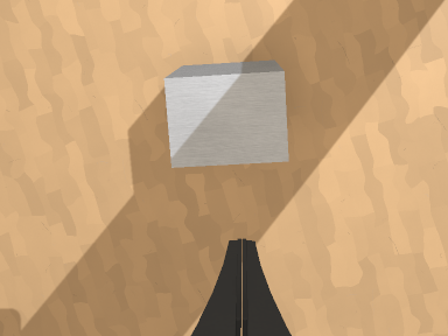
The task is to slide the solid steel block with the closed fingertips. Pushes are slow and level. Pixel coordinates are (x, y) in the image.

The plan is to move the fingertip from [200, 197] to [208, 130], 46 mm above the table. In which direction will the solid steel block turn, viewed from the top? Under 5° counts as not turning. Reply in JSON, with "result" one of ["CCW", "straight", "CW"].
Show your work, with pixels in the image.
In the image, it goes mostly up.
The center of mass is at [229, 107].
The push's line passes left of the center of mass.
Pushing up, left of the center of mass, turns it clockwise.
Answer: {"result": "CW"}
